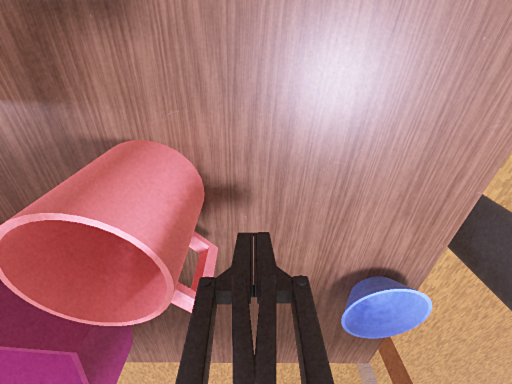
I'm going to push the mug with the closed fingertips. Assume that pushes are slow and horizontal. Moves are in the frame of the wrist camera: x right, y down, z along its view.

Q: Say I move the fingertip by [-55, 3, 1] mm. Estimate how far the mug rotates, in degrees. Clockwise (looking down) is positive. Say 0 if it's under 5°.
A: 0

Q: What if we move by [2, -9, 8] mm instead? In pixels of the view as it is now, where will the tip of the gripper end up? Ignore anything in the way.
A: [256, 221]

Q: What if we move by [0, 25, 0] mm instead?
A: [253, 279]

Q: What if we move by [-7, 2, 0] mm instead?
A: [241, 241]

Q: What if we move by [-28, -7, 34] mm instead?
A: [217, 219]

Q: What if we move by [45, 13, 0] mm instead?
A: [328, 260]

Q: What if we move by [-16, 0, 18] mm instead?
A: [230, 233]

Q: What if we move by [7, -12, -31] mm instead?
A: [267, 225]
